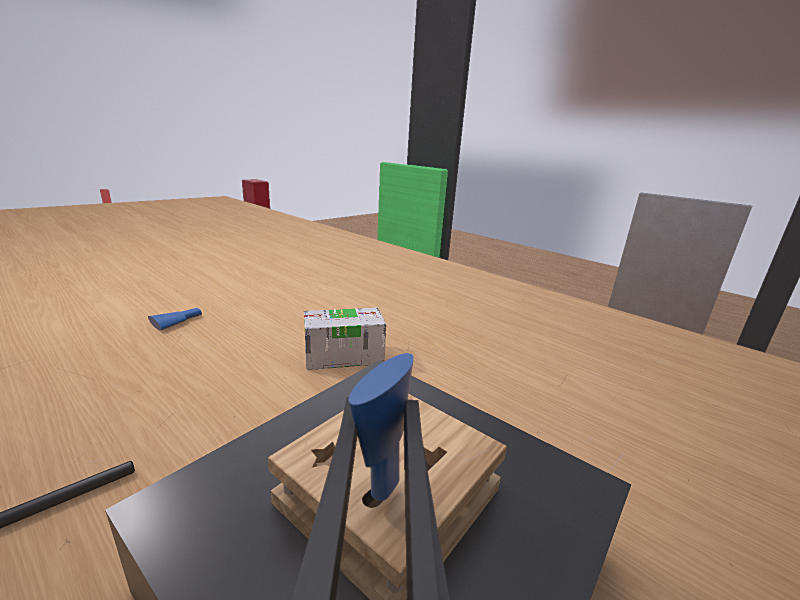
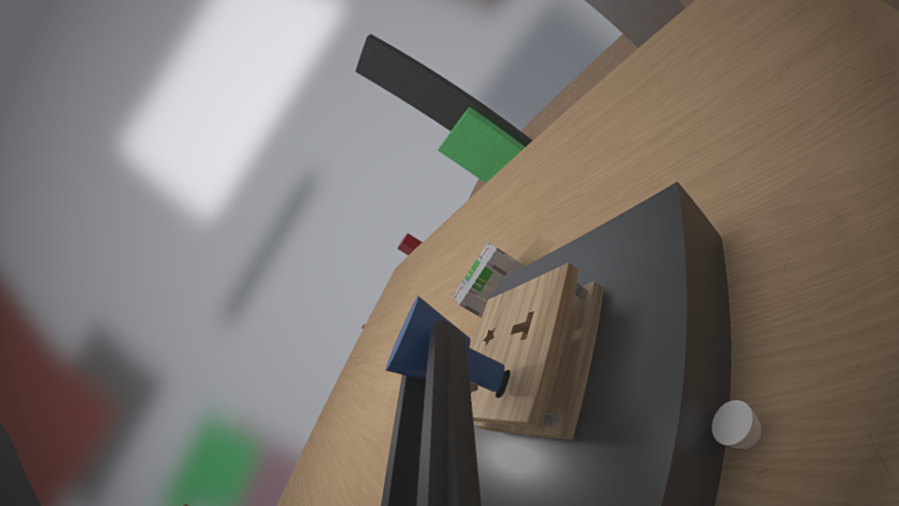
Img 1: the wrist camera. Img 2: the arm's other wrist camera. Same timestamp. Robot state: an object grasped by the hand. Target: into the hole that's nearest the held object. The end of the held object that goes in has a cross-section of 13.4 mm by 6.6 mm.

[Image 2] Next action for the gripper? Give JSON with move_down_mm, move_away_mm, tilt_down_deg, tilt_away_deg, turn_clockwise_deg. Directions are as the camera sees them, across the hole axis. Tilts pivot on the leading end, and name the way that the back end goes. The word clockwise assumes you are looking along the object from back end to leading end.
{"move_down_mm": 1.4, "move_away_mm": 2.5, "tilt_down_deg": -1, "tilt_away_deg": -4, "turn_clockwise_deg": 11}

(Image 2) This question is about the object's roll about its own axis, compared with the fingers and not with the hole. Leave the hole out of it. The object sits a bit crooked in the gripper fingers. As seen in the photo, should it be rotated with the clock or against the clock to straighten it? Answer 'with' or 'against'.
against

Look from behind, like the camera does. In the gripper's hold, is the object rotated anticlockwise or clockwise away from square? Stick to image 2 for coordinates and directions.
It's rotated clockwise by 29 degrees.
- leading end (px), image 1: (385, 487)
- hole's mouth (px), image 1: (378, 493)
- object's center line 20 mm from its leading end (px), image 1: (384, 441)
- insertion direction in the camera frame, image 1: [-0.06, 0.92, 0.38]
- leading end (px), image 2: (498, 378)
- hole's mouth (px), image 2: (503, 383)
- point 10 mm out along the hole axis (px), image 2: (484, 375)
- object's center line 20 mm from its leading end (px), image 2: (458, 359)
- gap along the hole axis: 4.6 mm
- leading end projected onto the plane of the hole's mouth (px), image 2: (507, 382)
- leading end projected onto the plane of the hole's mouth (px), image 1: (384, 496)
